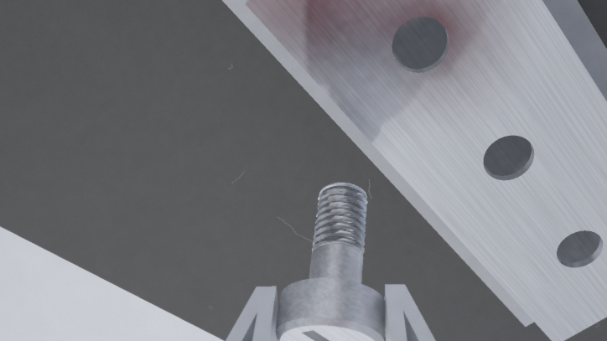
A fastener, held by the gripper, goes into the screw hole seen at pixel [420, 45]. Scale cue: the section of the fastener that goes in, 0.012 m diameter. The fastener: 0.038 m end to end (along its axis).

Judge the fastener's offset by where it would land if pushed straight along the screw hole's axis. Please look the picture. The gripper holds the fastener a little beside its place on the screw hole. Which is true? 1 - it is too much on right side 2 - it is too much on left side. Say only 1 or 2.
2
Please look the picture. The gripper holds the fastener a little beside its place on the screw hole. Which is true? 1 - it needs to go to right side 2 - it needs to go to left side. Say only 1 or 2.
1
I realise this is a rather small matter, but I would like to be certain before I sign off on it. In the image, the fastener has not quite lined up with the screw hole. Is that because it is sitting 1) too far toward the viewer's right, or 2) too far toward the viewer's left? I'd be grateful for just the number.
2
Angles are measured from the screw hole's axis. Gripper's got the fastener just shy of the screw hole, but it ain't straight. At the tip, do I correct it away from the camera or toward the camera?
Away
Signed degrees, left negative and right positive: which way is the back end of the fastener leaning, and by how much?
-12°
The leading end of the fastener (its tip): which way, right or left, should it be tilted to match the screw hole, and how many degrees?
Left, 12°
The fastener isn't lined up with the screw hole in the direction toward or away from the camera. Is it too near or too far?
Too far
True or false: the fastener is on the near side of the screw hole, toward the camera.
False
